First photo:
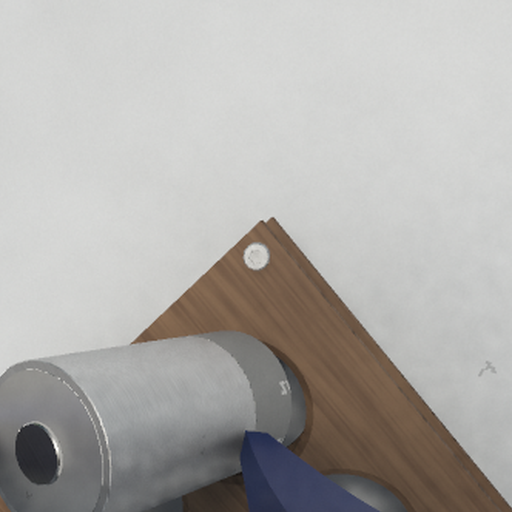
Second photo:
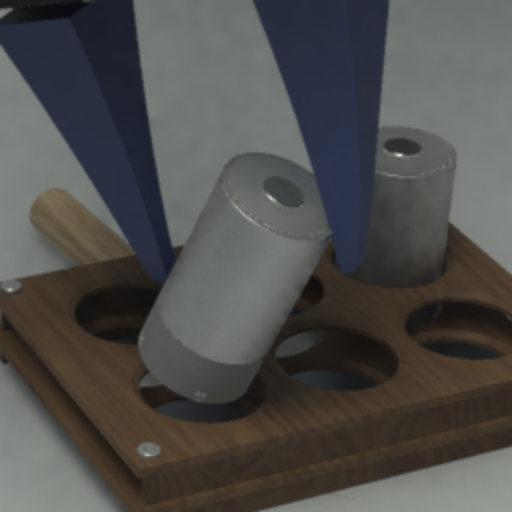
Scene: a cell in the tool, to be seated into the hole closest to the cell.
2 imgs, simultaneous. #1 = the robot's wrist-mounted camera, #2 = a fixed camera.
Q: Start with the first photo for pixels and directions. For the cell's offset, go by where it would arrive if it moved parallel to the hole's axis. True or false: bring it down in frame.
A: True
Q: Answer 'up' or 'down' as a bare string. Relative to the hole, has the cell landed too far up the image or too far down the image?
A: up
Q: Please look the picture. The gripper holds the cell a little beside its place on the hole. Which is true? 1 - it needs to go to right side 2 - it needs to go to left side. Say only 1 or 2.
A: 2
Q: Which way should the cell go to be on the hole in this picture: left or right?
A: left
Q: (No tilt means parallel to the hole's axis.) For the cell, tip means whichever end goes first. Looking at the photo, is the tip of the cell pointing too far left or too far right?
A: It's pointing too far right.
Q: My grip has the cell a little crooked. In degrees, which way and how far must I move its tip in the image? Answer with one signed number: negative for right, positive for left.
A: 21°
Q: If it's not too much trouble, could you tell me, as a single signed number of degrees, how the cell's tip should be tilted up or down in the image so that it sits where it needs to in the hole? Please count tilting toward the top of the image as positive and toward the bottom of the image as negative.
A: +4°
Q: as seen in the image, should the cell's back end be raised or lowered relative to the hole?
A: it should be lowered.
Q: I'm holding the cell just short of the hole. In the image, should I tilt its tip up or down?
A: Up
